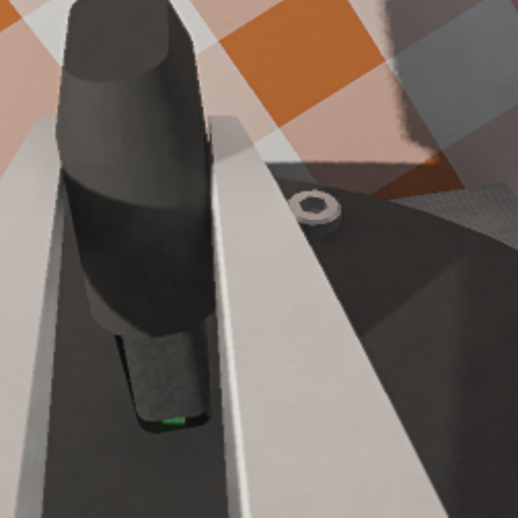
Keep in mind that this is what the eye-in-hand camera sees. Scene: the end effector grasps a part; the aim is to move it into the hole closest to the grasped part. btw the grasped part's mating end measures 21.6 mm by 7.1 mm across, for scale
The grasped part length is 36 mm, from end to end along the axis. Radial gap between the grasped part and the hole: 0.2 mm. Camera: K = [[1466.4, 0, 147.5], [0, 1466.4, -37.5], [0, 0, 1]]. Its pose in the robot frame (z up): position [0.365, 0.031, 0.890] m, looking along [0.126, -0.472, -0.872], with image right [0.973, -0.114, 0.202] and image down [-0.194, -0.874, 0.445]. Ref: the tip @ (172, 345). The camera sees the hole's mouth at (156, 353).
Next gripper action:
Swing the part's rear end 7° to the right and 3° toward the viewer, pivoting on its tip. Twist it 11° anticlockwise, as seen from its rear end. Shift the part 1.7 mm to the left and 3.7 mm away from the viewer. Then push it straight in.

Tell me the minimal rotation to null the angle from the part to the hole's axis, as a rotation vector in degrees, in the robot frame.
[4, 0, -6]

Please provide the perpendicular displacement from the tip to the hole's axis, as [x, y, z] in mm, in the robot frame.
[-0.9, 0.1, -3.9]
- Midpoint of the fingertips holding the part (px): (138, 133)
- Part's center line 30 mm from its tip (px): (127, 88)
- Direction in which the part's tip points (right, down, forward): [0.15, 0.90, 0.42]
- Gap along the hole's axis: 4.4 mm
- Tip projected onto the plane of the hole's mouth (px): (173, 378)
